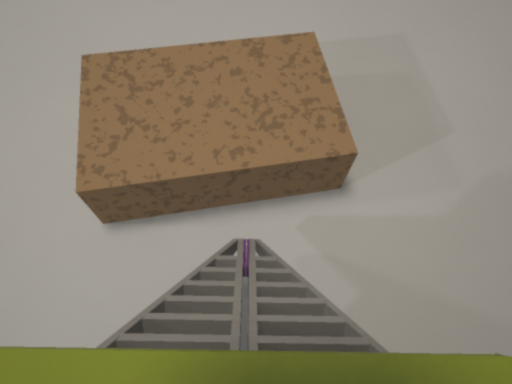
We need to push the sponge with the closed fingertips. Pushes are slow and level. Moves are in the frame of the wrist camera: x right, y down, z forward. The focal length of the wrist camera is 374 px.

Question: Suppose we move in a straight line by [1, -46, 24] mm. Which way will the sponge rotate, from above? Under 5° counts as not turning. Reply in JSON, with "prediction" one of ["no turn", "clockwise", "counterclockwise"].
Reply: {"prediction": "counterclockwise"}

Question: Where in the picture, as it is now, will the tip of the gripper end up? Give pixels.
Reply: [249, 127]

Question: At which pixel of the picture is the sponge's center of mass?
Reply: [213, 123]

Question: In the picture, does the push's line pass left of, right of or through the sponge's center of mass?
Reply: Right of it
